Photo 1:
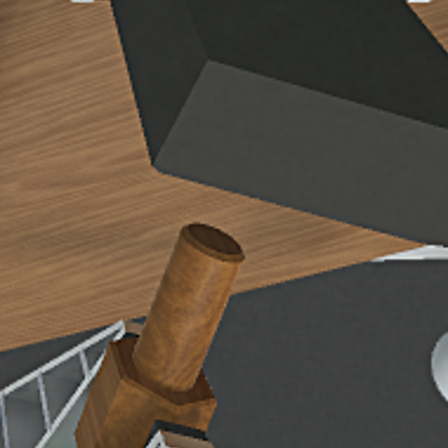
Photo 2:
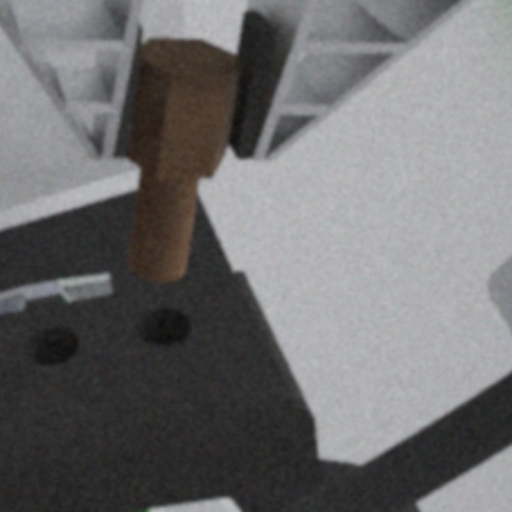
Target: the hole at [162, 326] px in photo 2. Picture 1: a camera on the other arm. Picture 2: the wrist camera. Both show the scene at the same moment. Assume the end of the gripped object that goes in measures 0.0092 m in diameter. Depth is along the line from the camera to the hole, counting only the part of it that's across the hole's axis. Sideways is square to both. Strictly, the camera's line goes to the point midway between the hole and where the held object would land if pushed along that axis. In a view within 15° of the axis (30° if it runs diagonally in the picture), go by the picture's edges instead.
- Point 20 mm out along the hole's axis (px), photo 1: [157, 223]
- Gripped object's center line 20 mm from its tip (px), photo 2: [171, 162]

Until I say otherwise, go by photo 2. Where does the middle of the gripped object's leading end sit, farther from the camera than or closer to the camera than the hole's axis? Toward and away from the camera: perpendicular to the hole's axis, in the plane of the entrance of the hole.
Closer

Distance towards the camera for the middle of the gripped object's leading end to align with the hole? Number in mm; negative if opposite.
-9
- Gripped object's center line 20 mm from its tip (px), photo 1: [165, 362]
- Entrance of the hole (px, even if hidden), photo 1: [220, 110]
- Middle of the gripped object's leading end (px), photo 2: [155, 267]

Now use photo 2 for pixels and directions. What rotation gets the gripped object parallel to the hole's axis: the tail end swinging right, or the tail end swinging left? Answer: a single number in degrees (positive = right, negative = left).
-14.7

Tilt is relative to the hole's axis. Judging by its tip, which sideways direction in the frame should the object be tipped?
Right
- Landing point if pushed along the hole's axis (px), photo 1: [280, 126]
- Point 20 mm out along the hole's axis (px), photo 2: [146, 237]
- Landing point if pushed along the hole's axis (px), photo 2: [172, 361]
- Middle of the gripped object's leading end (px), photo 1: [214, 238]

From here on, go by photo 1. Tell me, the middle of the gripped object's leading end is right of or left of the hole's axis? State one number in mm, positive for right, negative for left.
7

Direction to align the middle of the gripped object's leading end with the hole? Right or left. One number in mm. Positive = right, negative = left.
-7

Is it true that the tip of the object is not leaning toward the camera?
Yes

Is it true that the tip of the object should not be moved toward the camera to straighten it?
No
